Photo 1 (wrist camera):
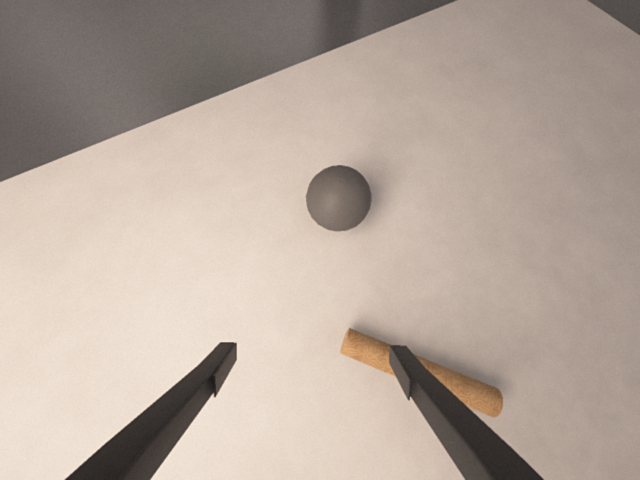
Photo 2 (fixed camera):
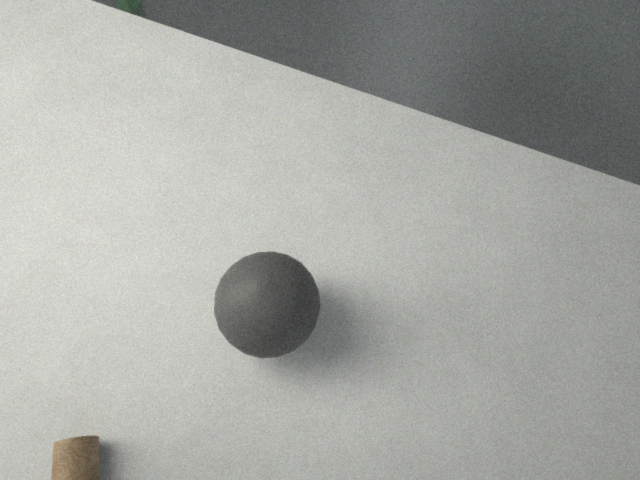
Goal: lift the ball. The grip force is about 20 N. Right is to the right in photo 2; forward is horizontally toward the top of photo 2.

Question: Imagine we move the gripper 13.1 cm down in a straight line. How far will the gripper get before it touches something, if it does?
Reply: About 10.4 cm
